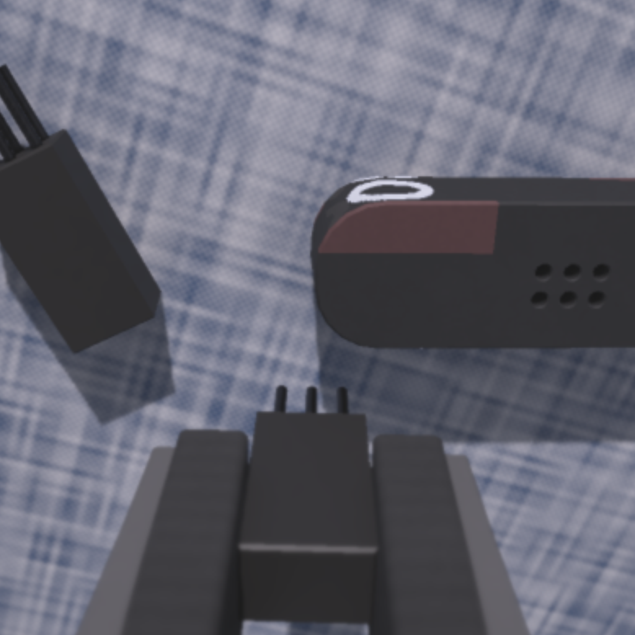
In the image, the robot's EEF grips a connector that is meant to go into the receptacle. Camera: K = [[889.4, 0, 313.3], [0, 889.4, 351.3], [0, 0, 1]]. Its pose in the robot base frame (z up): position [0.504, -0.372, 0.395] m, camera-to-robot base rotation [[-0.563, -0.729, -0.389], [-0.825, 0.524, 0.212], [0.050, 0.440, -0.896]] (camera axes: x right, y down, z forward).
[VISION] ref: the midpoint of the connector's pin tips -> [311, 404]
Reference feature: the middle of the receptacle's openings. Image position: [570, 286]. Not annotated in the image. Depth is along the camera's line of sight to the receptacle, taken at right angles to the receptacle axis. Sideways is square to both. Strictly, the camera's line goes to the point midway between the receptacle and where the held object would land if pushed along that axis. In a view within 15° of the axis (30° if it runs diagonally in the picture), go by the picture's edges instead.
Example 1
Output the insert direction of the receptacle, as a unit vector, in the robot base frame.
[0.00, 0.00, -1.00]
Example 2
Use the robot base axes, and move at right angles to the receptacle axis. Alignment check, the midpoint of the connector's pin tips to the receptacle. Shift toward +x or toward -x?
-x
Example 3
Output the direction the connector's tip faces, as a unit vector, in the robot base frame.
[-0.06, -0.03, -1.00]
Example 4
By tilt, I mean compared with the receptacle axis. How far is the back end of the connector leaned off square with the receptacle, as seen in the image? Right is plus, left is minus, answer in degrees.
-2.3°
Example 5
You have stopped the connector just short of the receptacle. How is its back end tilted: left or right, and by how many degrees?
Left, 2.3°
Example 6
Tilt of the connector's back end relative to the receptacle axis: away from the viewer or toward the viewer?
toward
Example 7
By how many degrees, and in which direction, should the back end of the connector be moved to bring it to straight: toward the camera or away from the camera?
3.2°, away from the camera
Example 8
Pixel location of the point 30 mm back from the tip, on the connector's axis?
[307, 565]
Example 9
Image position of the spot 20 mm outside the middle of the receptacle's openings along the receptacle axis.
[632, 361]
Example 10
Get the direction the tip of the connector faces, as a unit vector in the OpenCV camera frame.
[0.01, -0.41, 0.91]
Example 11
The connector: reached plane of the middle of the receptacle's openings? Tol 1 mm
no
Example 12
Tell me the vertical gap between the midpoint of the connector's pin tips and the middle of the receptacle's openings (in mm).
7 mm
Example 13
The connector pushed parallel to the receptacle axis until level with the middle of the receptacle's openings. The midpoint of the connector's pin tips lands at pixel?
[308, 377]
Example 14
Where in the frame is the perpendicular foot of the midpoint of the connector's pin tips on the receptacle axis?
[589, 309]
